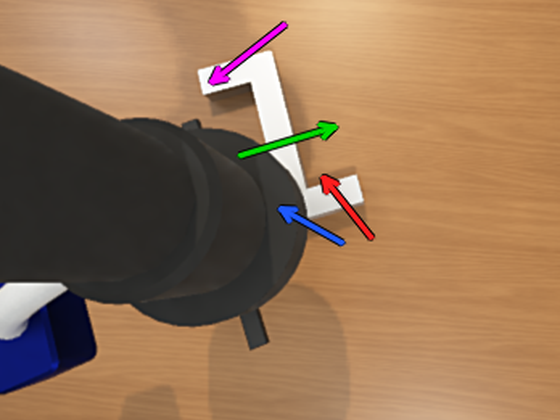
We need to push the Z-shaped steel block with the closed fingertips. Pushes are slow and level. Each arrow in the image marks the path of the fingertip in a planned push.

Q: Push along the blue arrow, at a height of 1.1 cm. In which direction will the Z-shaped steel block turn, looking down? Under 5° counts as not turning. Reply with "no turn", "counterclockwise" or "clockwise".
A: clockwise
